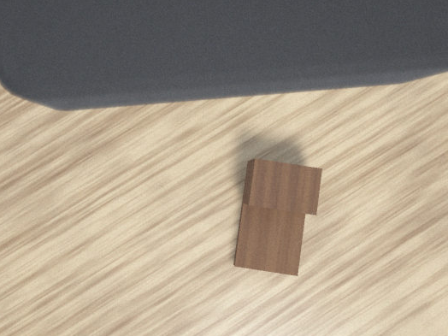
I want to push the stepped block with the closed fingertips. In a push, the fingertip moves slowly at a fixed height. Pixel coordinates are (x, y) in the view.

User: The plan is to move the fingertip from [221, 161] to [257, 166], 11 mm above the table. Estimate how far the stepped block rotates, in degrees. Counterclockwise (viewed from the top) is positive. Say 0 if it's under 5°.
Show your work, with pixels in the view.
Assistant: In the view, it goes mostly right.
The center of mass is at [277, 199].
The push's line passes above the center of mass.
Pushing right, above the center of mass, turns it clockwise.
Answer: -13
